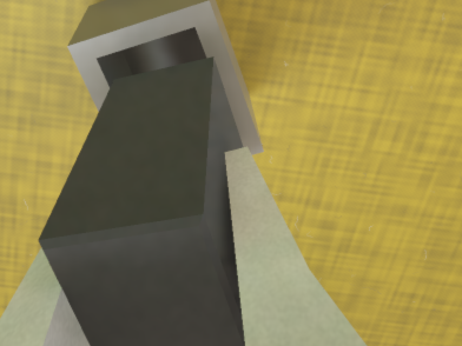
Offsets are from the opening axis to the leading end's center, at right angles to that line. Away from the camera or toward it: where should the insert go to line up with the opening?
Toward it
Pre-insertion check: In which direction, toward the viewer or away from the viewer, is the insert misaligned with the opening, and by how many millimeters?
Away from the viewer, 5 mm
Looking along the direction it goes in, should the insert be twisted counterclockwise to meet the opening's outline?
Yes.
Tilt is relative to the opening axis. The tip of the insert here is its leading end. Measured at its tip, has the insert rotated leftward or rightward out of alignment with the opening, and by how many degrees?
Rightward, 6°
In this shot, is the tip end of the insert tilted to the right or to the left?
It's tilted to the right.
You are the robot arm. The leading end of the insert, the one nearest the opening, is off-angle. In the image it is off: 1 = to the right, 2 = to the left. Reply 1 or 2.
1
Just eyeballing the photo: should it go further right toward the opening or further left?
It should go further left.
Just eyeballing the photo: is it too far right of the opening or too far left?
It's too far right.
